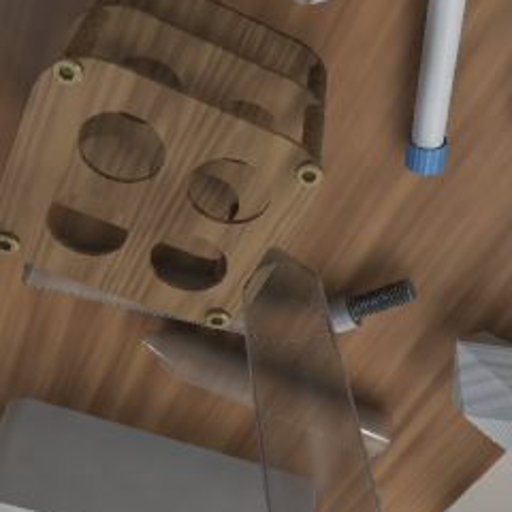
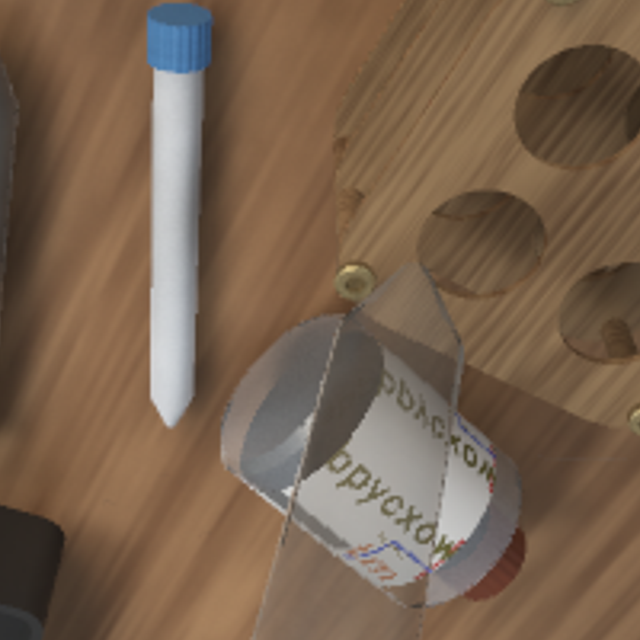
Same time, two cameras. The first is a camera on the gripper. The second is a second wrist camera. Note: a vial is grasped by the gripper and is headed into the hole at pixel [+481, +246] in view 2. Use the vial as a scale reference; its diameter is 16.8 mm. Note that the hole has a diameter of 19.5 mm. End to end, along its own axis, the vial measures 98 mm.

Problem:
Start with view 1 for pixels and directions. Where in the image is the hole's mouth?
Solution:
(228, 192)
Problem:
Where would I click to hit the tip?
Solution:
(274, 254)
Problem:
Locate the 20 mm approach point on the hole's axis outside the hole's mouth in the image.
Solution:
(216, 251)
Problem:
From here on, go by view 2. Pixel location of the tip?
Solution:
(414, 273)
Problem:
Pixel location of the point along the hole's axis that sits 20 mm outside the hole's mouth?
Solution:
(499, 322)
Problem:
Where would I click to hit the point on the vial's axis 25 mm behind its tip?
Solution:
(386, 404)
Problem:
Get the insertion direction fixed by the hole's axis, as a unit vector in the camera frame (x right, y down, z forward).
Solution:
[0.04, -0.53, 0.85]
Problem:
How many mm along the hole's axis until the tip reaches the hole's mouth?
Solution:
16 mm
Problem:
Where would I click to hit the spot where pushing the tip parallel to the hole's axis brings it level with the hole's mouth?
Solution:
(407, 217)
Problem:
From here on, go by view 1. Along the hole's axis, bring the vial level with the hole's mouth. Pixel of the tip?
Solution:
(279, 209)
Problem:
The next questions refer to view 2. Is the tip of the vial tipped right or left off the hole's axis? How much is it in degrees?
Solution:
Right, 13°
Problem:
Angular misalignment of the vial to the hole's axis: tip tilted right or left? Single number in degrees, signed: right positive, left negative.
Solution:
13
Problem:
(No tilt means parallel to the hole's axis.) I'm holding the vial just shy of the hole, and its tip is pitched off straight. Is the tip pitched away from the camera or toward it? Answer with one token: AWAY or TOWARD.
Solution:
TOWARD
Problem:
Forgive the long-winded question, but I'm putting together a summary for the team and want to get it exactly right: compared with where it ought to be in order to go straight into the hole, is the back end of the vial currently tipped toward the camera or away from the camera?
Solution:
Away
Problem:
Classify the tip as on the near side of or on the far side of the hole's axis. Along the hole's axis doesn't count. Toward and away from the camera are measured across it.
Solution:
Near side
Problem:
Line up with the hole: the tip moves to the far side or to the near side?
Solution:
Far side
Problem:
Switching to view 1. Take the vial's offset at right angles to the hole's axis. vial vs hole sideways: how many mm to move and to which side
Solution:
12 mm, left
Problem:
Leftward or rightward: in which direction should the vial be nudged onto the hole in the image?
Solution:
Leftward
